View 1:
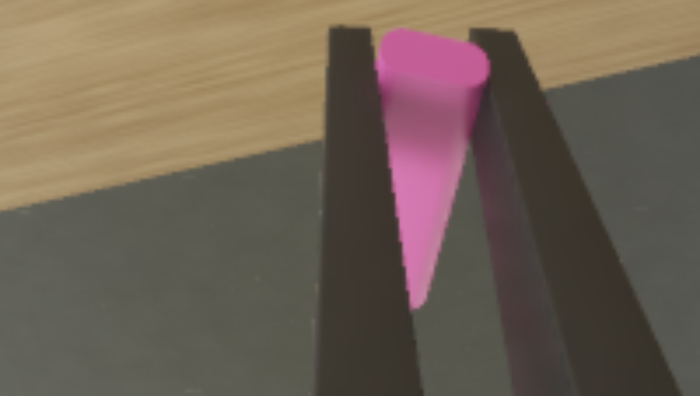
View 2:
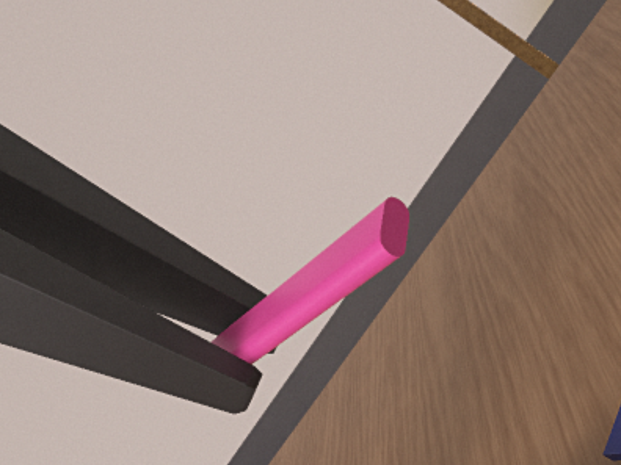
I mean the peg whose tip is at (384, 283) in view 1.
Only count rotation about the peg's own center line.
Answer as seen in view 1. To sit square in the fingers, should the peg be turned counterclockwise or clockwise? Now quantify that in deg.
Counterclockwise, 12°
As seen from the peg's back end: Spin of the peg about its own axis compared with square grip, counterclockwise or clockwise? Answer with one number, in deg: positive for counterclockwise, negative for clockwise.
-12
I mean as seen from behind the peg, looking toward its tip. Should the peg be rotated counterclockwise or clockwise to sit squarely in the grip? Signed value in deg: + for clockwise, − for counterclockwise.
-12
